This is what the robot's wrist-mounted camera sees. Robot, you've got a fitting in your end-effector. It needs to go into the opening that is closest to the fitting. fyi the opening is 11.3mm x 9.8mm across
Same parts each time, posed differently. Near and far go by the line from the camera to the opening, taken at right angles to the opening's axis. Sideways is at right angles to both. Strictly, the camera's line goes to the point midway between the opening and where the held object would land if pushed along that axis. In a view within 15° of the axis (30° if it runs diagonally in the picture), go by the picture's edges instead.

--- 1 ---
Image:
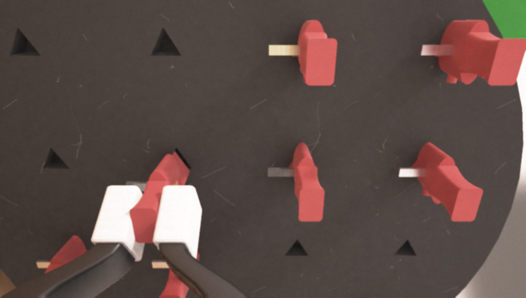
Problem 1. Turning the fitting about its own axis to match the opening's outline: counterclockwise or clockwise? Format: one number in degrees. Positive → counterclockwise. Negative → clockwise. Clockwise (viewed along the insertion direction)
0.0
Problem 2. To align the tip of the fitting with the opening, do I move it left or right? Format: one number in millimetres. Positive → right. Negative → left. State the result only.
0.1
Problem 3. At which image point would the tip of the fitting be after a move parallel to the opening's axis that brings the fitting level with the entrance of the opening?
(177, 162)
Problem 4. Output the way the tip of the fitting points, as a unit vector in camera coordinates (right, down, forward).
[0.00, -0.41, 0.91]

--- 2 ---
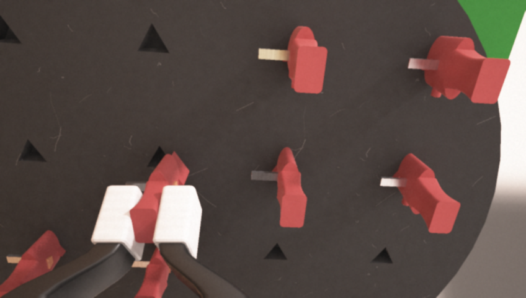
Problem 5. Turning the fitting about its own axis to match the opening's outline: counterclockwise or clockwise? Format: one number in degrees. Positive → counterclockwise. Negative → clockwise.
-3.8
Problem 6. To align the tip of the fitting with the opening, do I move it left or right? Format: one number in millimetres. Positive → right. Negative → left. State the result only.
-6.1
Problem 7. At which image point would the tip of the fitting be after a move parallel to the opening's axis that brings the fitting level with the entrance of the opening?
(176, 163)
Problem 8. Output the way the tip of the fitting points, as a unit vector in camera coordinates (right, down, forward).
[-0.01, -0.41, 0.91]
